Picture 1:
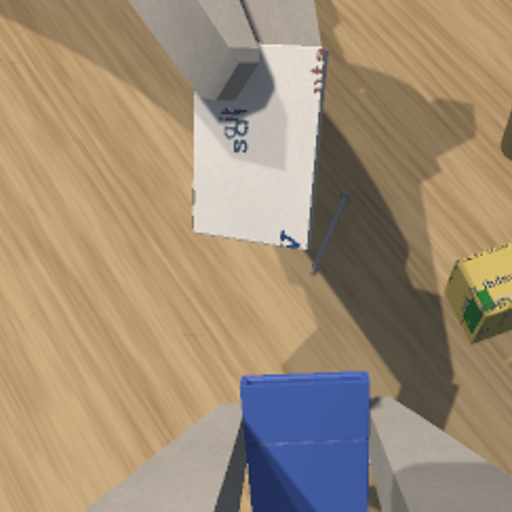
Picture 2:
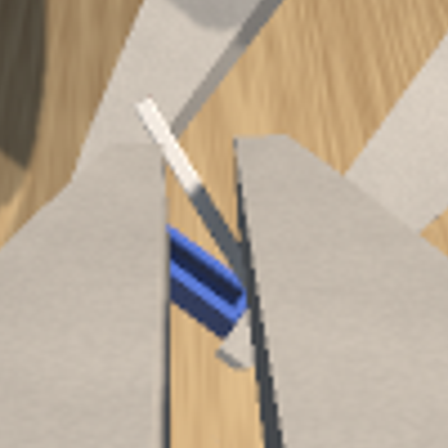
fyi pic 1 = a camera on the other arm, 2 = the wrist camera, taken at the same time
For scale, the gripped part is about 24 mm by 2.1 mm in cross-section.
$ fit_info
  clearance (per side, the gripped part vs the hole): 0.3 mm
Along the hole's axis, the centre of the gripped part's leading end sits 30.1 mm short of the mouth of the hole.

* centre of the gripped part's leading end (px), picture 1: (250, 240)
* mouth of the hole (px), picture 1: (304, 378)
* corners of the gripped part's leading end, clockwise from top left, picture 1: (192, 232), (198, 231), (310, 249), (306, 250)
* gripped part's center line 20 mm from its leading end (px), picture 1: (256, 124)
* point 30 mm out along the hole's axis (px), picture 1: (298, 237)
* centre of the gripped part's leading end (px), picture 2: (231, 246)
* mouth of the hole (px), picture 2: (174, 252)
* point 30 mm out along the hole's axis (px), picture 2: (167, 216)
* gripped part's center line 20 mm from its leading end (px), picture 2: (209, 212)
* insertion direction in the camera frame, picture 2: [0.01, 0.25, 0.97]
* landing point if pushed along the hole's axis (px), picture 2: (229, 278)
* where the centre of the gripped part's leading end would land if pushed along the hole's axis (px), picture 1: (261, 384)
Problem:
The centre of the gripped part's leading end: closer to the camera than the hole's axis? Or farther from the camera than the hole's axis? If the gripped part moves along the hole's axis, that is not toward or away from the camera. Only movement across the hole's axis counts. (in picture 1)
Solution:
closer
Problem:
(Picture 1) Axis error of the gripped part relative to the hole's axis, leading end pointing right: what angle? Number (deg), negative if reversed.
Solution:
-7
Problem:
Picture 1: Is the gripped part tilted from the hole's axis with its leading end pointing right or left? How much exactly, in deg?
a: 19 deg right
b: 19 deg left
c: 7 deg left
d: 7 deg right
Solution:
c
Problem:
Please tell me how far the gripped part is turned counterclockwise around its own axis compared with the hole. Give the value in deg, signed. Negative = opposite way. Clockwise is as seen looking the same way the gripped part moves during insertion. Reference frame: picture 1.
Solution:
-23
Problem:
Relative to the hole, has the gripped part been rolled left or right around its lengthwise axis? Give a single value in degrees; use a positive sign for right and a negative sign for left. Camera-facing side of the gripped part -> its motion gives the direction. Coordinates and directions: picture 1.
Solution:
-23
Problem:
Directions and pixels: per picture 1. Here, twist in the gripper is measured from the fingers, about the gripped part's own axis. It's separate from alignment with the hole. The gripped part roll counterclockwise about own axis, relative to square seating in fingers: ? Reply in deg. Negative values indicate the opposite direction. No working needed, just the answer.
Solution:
27
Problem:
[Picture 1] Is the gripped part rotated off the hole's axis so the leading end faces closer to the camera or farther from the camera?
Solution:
closer
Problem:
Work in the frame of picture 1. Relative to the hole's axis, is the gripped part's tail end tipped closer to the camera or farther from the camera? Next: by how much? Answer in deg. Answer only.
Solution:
3 deg farther
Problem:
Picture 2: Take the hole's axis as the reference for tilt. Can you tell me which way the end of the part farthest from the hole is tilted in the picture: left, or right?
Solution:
Left
